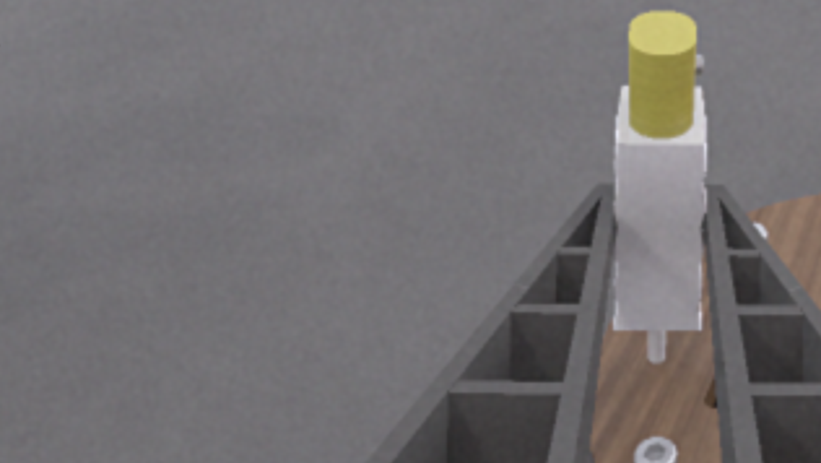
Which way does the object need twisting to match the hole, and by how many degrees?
Clockwise, 19.6°
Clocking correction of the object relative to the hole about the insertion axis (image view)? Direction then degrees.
CW 19.6 deg
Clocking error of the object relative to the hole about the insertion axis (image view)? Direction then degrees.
CCW 19.6 deg
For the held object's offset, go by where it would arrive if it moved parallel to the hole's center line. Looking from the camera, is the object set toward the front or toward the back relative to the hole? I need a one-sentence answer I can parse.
It is set toward the back.
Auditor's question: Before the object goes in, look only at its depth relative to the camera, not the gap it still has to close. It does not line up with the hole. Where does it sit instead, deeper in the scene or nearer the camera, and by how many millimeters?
Deeper in the scene, 8 mm
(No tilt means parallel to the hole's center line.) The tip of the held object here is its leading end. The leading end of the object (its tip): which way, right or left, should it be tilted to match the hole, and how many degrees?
Right, 7.7°
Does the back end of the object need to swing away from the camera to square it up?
Yes
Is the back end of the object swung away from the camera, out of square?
No
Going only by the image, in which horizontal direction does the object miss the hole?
Leftward
